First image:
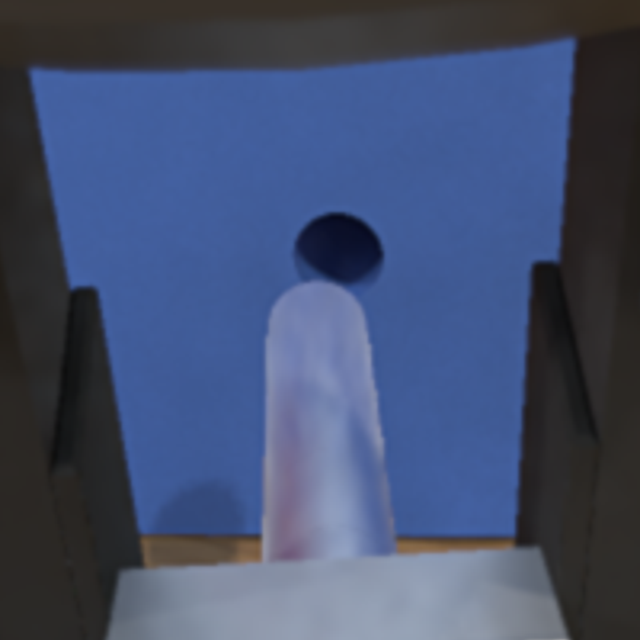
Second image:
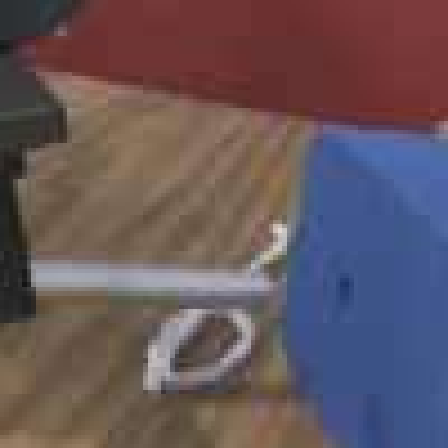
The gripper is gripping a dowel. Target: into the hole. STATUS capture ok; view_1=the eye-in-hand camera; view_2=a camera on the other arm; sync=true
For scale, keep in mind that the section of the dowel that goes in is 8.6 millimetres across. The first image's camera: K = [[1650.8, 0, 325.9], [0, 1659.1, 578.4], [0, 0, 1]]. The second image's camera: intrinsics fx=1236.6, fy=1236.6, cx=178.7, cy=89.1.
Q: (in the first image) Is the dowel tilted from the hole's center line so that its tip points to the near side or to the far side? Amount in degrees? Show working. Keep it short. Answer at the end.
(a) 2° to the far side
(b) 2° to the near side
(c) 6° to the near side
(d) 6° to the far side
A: Tip at (317, 326)
50 mm back along its center line: (331, 592)
If it were straight, that would be at (223, 635)
The difference has a component of 67.5 px to the near side
At about 13.84 px/mm, that's 67.5 / 13.84 = 4.9 mm
Its rear end leans asin(4.9 / 50) = 6° that way, so its tip points to the far side
=> d
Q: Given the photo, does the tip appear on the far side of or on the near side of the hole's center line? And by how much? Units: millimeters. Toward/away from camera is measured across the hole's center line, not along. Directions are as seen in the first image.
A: 0.0 mm
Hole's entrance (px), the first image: (338, 256)
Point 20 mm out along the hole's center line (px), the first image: (314, 336)
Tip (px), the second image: (267, 292)
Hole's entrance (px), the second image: (344, 296)
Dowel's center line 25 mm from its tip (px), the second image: (158, 286)
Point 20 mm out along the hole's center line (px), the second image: (256, 292)
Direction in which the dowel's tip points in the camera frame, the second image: [0.93, 0.10, 0.35]
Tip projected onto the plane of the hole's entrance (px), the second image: (344, 296)
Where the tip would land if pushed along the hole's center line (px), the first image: (338, 256)
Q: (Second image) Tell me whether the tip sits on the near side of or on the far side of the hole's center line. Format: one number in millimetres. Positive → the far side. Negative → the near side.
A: 0.0
